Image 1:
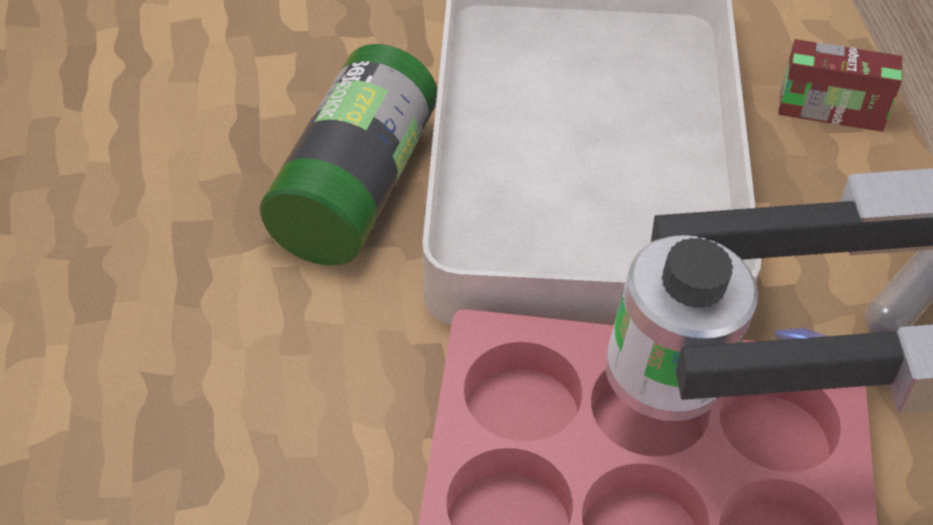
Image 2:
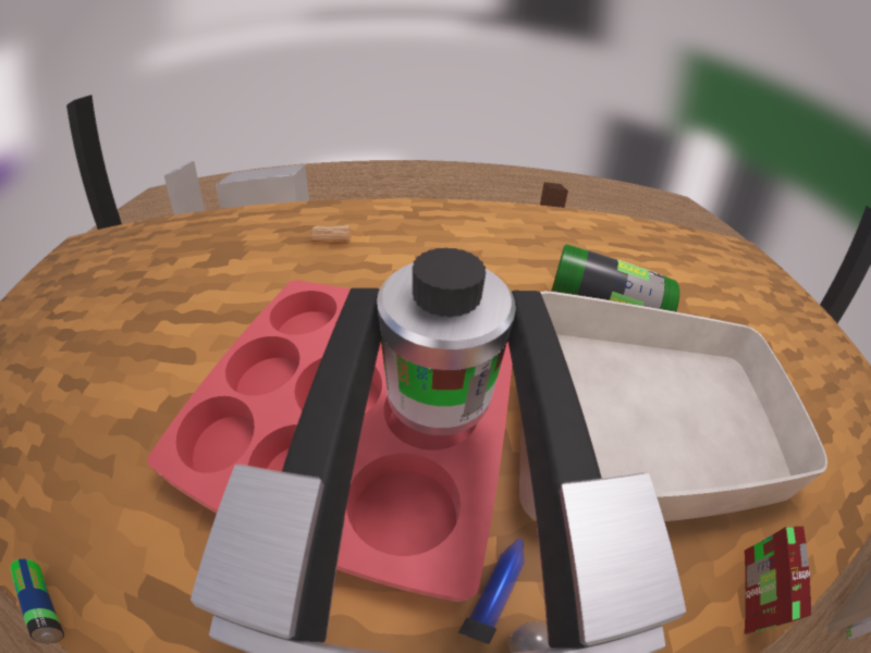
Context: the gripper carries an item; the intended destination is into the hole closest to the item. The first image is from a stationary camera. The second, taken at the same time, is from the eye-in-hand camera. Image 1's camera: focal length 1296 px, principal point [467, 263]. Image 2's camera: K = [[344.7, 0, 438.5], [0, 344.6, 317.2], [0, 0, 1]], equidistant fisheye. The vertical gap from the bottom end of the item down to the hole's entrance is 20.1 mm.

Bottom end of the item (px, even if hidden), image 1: [664, 372]
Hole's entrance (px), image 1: [650, 404]
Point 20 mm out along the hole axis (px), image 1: [656, 379]
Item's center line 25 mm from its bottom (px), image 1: [675, 338]
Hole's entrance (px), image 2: [431, 408]
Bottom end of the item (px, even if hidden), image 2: [439, 391]
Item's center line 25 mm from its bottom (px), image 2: [441, 360]
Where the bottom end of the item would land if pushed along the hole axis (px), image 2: [437, 414]
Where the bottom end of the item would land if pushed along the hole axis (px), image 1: [658, 398]
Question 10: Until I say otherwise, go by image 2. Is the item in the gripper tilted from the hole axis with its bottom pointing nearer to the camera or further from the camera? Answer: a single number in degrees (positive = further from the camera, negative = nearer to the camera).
+3
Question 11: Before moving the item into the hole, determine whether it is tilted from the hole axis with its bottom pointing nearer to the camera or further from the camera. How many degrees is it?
3° further
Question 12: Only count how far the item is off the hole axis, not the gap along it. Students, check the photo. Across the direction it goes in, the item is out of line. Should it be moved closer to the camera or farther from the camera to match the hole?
Farther
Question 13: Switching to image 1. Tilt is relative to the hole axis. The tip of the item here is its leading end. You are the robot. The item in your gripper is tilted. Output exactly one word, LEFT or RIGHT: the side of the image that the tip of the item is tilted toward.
LEFT
